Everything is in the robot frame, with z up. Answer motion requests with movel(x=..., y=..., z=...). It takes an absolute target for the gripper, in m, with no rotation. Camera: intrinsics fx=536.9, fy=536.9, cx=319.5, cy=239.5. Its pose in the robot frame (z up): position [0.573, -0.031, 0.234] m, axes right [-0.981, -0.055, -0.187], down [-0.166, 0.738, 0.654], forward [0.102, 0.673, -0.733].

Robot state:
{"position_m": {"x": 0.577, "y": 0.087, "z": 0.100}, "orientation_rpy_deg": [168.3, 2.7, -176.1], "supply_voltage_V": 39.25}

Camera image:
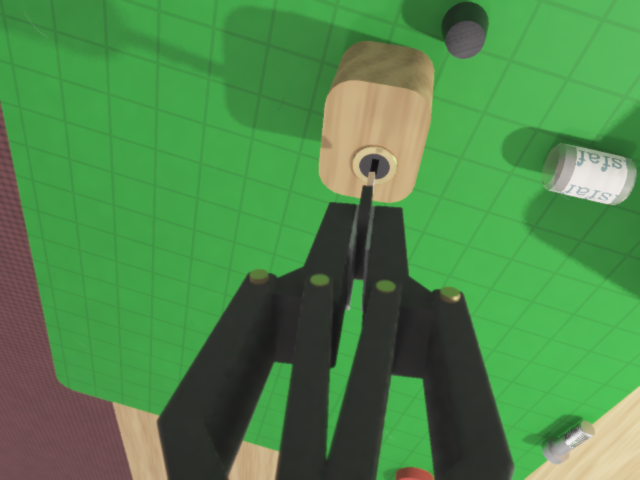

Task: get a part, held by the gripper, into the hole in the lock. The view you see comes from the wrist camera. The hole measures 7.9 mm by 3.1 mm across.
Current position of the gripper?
{"x": 0.577, "y": 0.087, "z": 0.100}
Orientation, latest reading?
[168.3, 2.7, -176.1]
